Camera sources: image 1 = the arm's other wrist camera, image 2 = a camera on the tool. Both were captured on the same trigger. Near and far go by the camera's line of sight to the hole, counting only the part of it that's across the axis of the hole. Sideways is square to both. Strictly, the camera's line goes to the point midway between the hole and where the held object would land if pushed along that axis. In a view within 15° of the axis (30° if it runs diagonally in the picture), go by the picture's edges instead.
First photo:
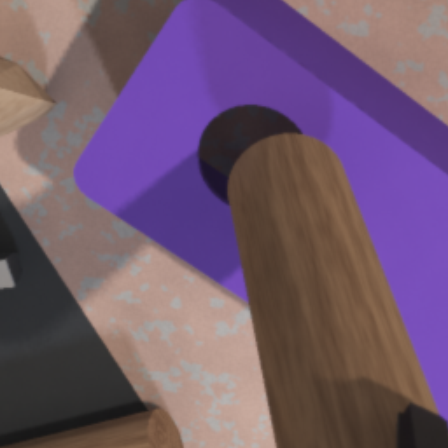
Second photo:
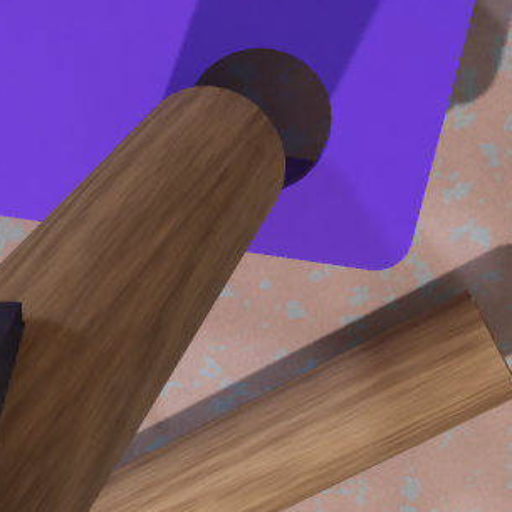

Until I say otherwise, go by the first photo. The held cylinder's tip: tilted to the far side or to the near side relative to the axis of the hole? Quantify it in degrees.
1 degree to the near side
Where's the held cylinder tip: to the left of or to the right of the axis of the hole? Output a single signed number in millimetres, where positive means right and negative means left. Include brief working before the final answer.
Tip at (287, 187), hole at (254, 160)
Gap along the axis ≈ 11.4 mm
Pushed straight in, it lands at (293, 166)
Its miss has a component of 39.5 px right
Scale that way ≈ 4.81 px/mm
Offset = 39.5 / 4.81 = 8.2 mm
=> 8.2
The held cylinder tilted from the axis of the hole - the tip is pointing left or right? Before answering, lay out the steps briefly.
Tip at (287, 187)
50 mm back along its center line: (330, 336)
If it were straight, that would be at (250, 310)
The difference has a component of 84.9 px right
At about 6.25 px/mm, that's 84.9 / 6.25 = 13.6 mm
Its back end leans asin(13.6 / 50) = 16° that way, so its tip points left
=> Left
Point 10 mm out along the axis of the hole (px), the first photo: (247, 178)
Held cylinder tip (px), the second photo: (210, 162)
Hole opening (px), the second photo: (258, 123)
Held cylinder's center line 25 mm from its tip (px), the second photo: (164, 220)
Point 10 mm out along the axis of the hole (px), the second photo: (261, 142)
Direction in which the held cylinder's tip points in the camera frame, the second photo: [0.27, -0.50, 0.82]
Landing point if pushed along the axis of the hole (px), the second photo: (209, 139)
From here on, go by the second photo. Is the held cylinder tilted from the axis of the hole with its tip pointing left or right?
Right
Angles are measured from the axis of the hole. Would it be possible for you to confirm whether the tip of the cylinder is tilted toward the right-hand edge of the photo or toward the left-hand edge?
It is tilted toward the right-hand edge.
